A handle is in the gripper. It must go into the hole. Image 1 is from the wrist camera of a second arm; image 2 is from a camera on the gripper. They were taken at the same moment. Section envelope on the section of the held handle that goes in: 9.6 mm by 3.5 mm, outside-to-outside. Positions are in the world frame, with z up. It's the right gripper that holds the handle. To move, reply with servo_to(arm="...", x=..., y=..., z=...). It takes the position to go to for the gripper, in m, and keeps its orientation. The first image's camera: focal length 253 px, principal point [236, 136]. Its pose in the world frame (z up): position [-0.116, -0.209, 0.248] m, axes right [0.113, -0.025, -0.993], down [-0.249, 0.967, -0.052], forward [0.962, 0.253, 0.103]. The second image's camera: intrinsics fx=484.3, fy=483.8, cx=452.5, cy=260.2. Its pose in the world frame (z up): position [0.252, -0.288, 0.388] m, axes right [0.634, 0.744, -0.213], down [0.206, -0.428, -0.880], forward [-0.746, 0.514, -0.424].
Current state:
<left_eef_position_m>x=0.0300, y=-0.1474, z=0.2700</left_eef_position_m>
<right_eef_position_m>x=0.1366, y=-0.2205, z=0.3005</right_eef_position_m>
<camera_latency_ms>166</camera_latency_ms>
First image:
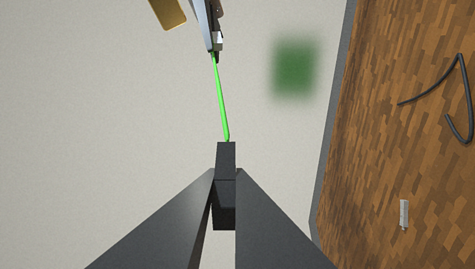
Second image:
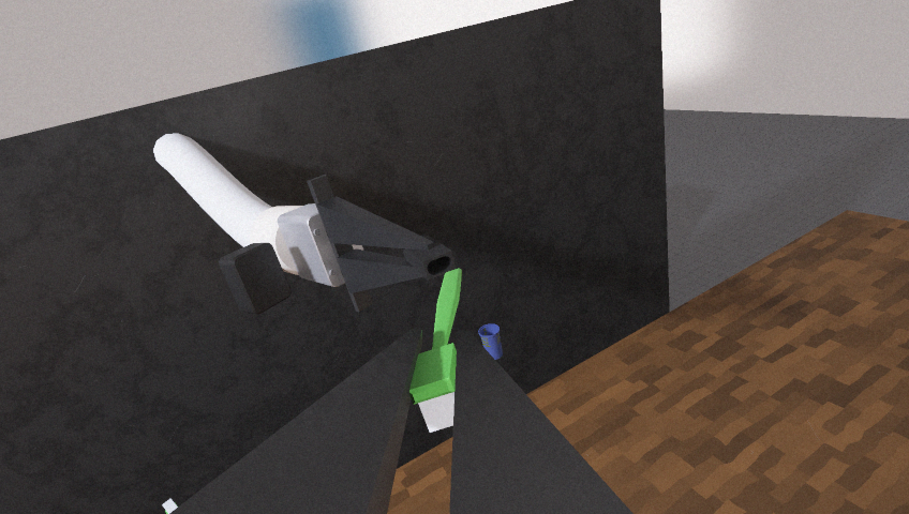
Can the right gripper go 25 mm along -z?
servo_to(arm="right", x=0.1366, y=-0.2205, z=0.2755)
